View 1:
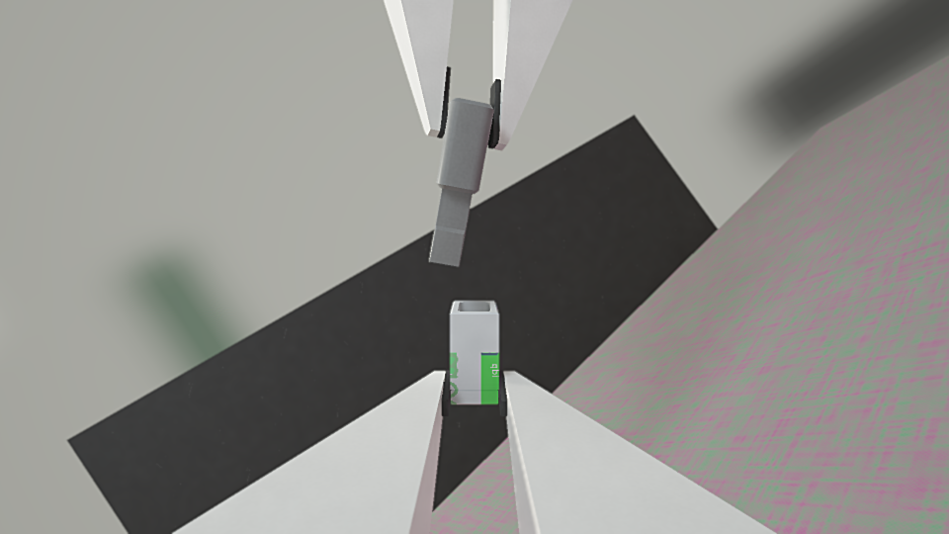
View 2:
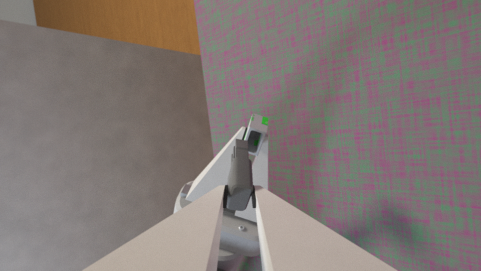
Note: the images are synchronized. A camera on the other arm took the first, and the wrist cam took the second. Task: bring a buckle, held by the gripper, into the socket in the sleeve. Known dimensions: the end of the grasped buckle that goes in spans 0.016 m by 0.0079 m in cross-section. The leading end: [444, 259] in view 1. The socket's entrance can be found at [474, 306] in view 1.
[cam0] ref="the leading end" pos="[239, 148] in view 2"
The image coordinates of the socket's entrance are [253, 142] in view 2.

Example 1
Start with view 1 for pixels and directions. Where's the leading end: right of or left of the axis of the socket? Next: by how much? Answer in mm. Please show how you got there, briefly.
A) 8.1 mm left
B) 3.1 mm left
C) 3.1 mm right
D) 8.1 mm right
Leading end at [444, 259], socket at [474, 306]
Gap along the axis ≈ 13.1 mm
Pushed straight in, it lands at [444, 306]
Its miss has a component of 29.5 px left
Scale that way ≈ 3.62 px/mm
Offset = 29.5 / 3.62 = 8.1 mm
=> A
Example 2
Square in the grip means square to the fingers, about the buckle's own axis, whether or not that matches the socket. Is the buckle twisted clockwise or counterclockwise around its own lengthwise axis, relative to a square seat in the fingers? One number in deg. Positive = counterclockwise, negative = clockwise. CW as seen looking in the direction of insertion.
-12
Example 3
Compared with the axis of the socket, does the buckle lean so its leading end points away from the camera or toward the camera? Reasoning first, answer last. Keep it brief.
If it were straight, the buckle would be seen about 86° from end-on
It's seen about 80° from end-on
Its rear end leans 86 - 80 = 6° toward the camera, so its leading end points away from the camera
=> away
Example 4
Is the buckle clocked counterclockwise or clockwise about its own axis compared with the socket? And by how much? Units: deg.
counterclockwise, 3 deg
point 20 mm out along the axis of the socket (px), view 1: [474, 233]
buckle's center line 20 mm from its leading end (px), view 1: [457, 186]
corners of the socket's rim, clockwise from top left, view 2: [251, 129], [263, 133], [255, 153], [243, 149]
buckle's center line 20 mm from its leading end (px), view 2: [239, 170]
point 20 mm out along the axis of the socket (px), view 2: [250, 157]
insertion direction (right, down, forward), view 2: [0.14, -0.46, 0.88]
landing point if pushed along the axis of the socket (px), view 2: [242, 138]
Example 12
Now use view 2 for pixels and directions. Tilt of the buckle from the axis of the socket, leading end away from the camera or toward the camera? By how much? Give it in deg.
toward, 7 deg
